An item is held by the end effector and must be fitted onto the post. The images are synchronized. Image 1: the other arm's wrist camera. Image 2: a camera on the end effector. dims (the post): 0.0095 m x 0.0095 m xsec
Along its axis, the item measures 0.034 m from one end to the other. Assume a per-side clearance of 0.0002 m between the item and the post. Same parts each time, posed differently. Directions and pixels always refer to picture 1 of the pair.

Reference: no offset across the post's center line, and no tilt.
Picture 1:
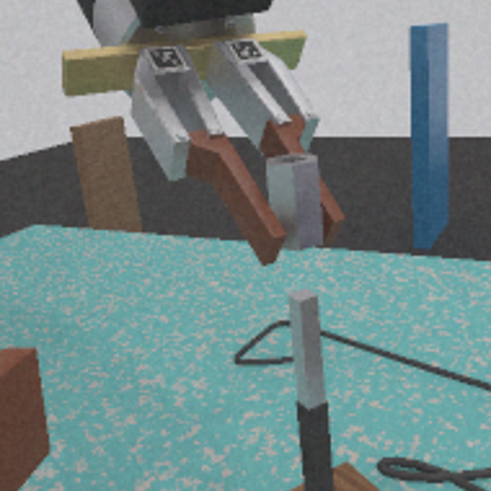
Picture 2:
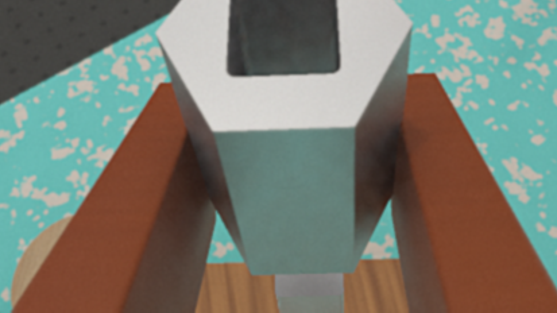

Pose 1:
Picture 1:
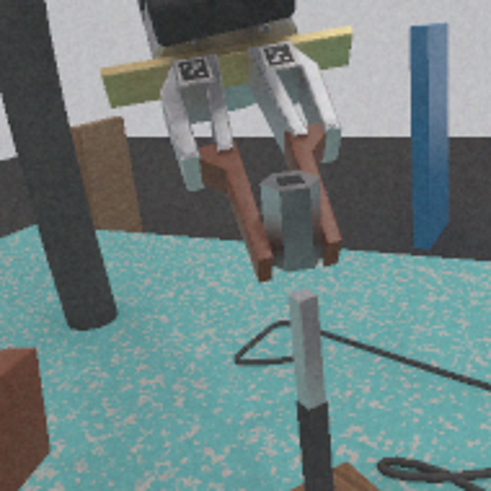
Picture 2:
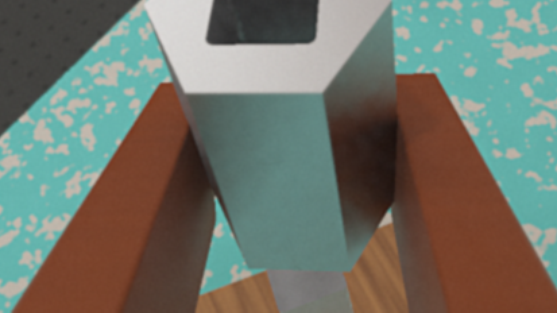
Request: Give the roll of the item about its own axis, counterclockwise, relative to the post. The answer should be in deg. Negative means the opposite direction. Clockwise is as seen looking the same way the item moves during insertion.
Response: -22.0

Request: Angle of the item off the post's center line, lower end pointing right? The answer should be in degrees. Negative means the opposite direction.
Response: -0.8
